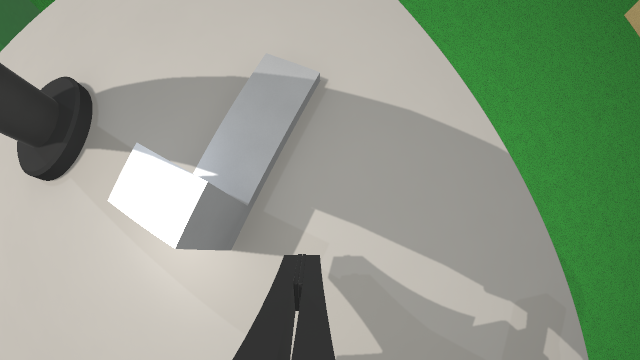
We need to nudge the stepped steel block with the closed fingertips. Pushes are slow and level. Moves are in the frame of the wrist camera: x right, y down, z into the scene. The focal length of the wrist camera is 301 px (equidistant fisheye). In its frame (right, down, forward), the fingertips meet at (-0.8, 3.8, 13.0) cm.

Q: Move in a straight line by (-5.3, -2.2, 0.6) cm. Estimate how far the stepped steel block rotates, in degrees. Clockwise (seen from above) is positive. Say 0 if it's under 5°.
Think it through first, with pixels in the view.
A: The push goes from (302, 266) to (194, 215).
In the view, it goes mostly left.
The center of mass is at (214, 174). Projected to the push's height, it's at (206, 168).
The push's line passes below the center of mass.
Pushing left, below the center of mass, turns it clockwise.
Answer: 18

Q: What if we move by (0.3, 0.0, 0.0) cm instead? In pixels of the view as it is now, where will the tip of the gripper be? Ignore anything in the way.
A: (310, 266)

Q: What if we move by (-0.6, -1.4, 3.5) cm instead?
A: (294, 223)

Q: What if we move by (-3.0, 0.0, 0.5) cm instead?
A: (240, 261)

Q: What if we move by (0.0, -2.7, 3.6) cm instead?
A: (306, 201)

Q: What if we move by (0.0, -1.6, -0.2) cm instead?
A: (302, 231)
